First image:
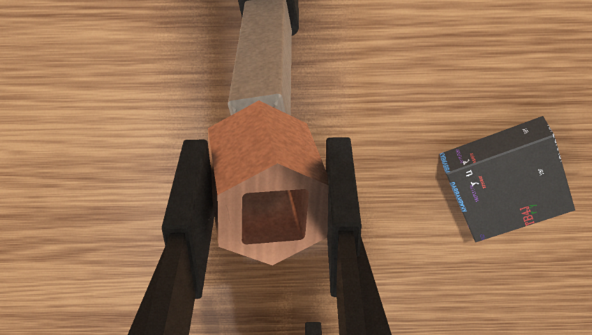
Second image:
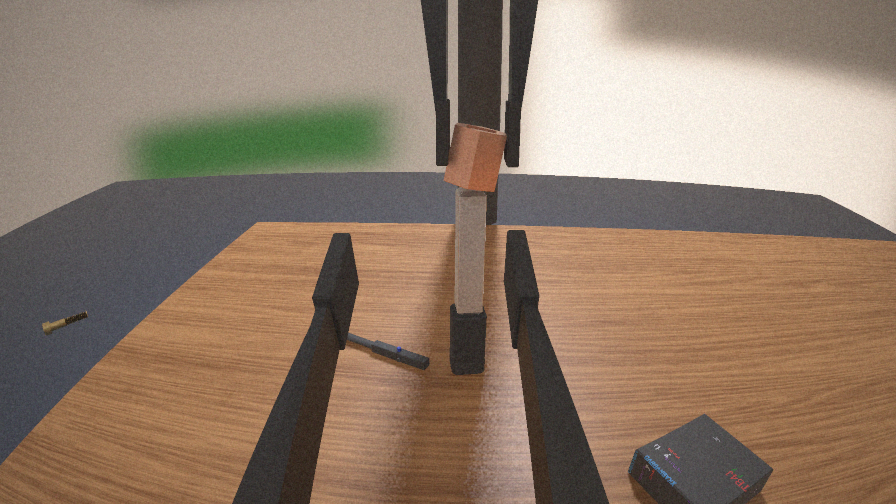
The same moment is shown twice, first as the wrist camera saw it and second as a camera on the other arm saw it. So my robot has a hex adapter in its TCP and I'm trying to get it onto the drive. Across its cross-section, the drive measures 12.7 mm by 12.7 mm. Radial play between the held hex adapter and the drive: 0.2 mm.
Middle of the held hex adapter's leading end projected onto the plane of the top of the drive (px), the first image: x=258, y=140
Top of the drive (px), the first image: x=259, y=125
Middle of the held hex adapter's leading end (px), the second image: x=469, y=183
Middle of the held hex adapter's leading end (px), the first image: x=257, y=149
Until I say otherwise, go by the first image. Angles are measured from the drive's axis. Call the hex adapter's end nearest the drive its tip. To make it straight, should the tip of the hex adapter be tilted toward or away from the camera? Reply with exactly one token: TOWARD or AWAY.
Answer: TOWARD
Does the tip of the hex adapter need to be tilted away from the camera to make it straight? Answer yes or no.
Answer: no
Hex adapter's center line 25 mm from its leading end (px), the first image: x=274, y=217
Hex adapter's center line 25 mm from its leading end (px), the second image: x=481, y=129
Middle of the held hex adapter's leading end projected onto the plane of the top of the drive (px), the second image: x=469, y=191
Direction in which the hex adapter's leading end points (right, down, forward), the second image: [-0.19, 0.92, 0.35]
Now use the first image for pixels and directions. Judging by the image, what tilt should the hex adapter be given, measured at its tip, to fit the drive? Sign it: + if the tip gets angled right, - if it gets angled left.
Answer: 11°
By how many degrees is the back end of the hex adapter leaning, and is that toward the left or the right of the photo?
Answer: 11°, toward the right.
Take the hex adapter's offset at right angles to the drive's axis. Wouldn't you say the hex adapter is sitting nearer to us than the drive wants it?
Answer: No
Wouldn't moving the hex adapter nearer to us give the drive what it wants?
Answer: Yes
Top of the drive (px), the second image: x=470, y=188
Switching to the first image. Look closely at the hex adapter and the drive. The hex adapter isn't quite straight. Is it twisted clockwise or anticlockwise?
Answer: clockwise
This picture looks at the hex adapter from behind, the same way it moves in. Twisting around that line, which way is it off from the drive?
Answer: Clockwise.
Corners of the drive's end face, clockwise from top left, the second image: x=458, y=186, x=480, y=185, x=484, y=191, x=461, y=191
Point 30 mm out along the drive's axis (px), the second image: x=472, y=123
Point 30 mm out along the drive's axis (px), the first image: x=252, y=210
